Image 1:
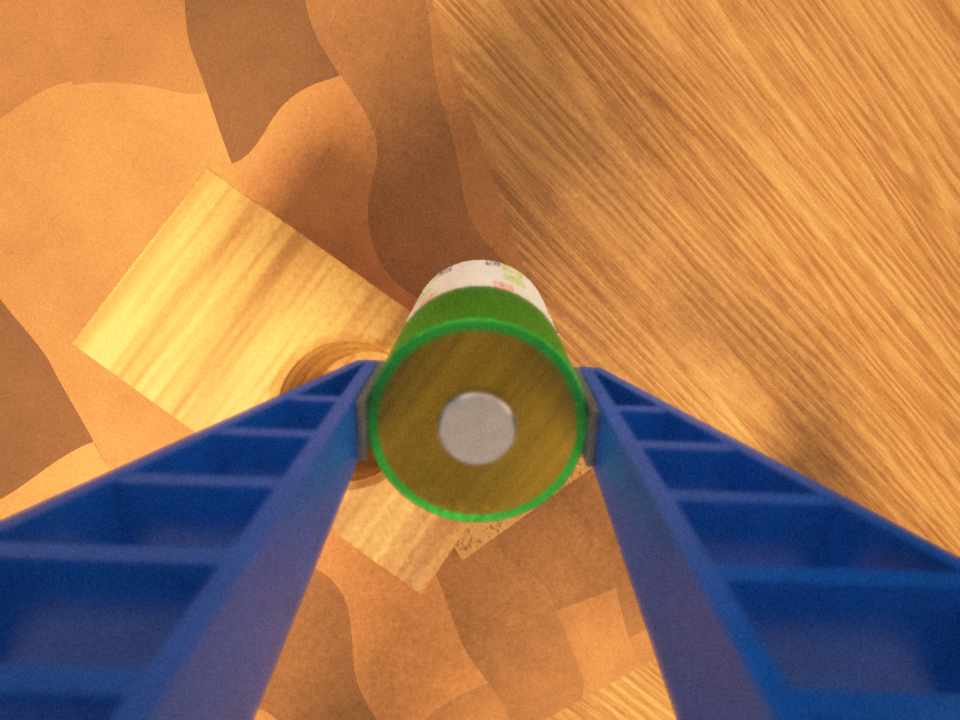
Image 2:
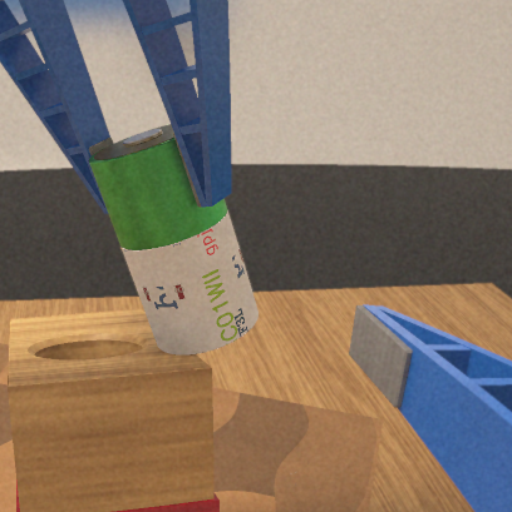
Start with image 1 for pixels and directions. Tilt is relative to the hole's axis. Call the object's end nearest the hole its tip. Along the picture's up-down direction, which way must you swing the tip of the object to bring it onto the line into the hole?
Downward

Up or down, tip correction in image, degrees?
Down 20.9°

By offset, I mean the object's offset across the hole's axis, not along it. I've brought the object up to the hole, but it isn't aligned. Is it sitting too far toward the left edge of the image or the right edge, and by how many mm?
The right edge, 33.2 mm

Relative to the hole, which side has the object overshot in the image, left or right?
Right

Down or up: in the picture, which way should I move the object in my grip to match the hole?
down

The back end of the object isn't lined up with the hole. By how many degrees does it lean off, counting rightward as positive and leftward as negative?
-2.0°

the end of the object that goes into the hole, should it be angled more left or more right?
left
